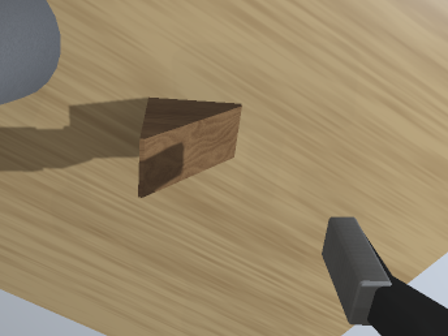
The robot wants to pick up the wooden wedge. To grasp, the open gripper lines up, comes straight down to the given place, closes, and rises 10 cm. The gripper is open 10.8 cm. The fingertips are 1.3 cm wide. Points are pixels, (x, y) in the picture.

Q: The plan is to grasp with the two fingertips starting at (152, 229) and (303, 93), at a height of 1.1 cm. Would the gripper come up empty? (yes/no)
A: yes
